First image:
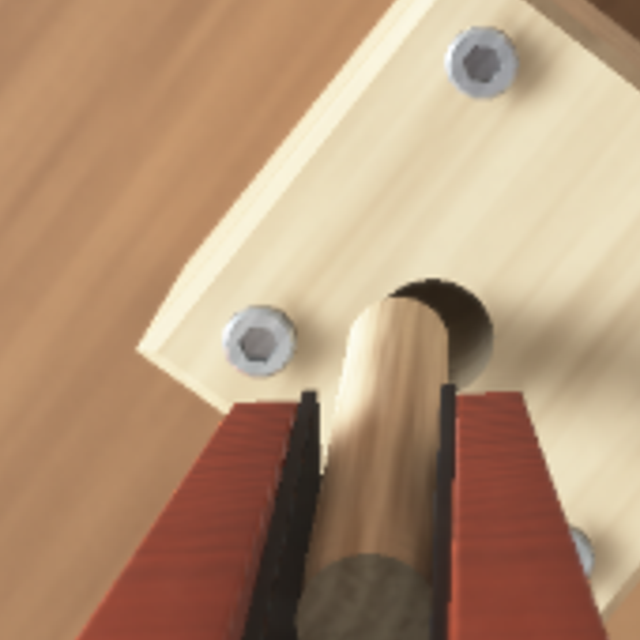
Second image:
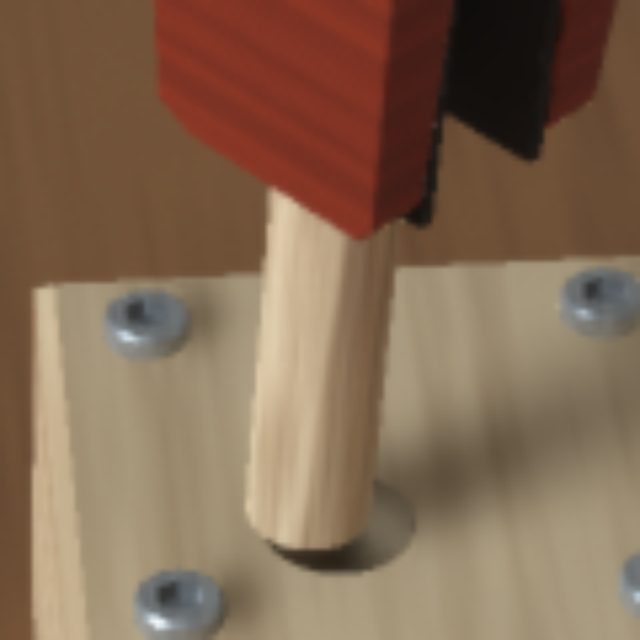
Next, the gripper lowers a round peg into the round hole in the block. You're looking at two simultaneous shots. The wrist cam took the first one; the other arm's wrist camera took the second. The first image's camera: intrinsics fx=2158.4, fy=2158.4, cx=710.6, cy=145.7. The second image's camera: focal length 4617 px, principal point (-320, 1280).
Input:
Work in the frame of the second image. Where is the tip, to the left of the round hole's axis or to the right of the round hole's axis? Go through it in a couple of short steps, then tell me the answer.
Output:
Tip at (308, 508), round hole at (337, 523)
Gap along the axis ≈ 1.9 mm
Pushed straight in, it lands at (306, 539)
Its miss has a component of 30.3 px left
Scale that way ≈ 20.39 px/mm
Offset = 30.3 / 20.39 = 1.5 mm
Final answer: Left

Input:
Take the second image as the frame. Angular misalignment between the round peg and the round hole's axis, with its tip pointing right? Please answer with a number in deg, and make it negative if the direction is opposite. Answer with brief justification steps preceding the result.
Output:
Tip at (308, 508)
10 mm back along its center line: (323, 346)
If it were straight, that would be at (318, 345)
The difference has a component of 4.6 px right
At about 21.27 px/mm, that's 4.6 / 21.27 = 0.2 mm
Its rear end leans asin(0.2 / 10) = 1° that way, so its tip points left
Final answer: -1

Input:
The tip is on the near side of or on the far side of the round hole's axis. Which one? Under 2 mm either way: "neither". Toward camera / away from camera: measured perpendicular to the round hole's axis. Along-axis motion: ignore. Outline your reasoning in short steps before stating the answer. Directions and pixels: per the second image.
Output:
The second image: tip at (308, 508), round hole at (337, 523)
The first image: tip at (398, 345), round hole at (432, 338)
Let g be the gap along the axis, d the offset away from the second image's camera, and s the offset to the right in the second image
s ≈ -1.5 mm
In the second image it looks 0.6 mm out along the axis: 0.77 g + 0.64 d = 0.6
In the first image it looks 0.5 mm out along the axis: 0.27 g - 0.73 d + 0.63 s = 0.5
Solving: g = 1.9 mm, d = -1.3 mm
Final answer: neither

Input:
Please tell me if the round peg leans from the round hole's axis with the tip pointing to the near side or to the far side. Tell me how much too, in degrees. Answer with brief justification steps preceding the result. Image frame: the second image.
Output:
If it were straight, the round peg would be seen about 50° from end-on
It's seen about 49° from end-on
Its rear end leans 50 - 49 = 1° to the near side, so its tip points to the far side
Final answer: Far side, 1°
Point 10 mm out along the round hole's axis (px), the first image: (428, 384)
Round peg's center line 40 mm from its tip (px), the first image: (368, 614)
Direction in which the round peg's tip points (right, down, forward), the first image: [-0.11, -0.20, 0.97]
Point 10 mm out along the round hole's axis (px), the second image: (349, 361)
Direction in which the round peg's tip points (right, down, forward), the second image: [0.03, 0.64, 0.77]
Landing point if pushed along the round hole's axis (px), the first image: (399, 336)

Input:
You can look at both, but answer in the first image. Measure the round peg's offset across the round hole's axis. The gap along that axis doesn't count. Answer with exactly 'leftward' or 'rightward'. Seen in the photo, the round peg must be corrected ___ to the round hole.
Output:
rightward

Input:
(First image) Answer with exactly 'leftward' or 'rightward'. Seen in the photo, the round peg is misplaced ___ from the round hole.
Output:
leftward
